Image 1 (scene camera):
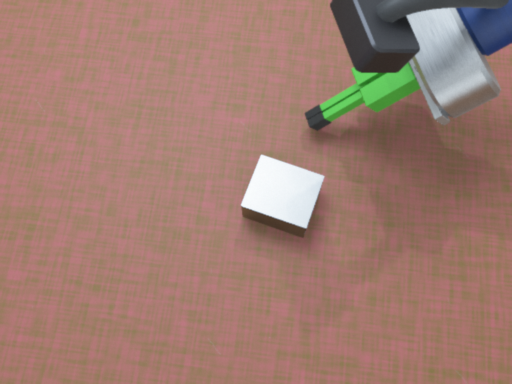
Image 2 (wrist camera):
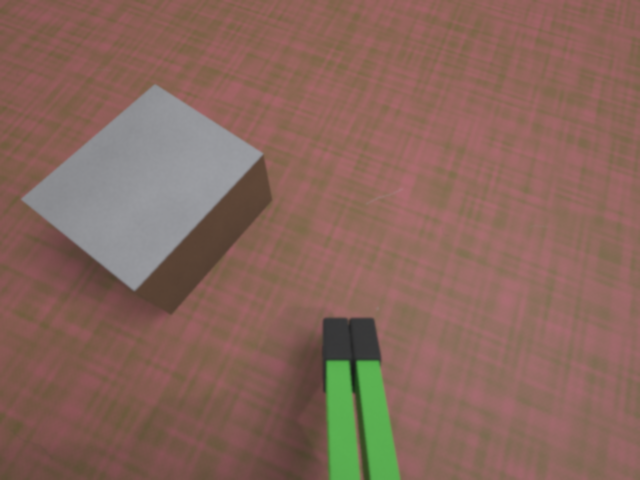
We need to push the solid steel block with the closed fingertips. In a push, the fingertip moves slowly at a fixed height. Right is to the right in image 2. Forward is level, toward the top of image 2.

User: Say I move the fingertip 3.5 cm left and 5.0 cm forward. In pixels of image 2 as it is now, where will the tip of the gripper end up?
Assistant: (240, 185)

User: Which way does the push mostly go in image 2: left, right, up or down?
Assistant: up

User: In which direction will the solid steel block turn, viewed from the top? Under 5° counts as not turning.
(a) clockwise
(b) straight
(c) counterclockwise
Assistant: c

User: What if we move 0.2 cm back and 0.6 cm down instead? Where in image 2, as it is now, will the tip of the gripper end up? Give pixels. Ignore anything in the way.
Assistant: (346, 343)

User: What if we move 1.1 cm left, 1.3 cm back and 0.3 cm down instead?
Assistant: (309, 382)

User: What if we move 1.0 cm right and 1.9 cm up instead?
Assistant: (394, 321)

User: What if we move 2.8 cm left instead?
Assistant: (252, 334)
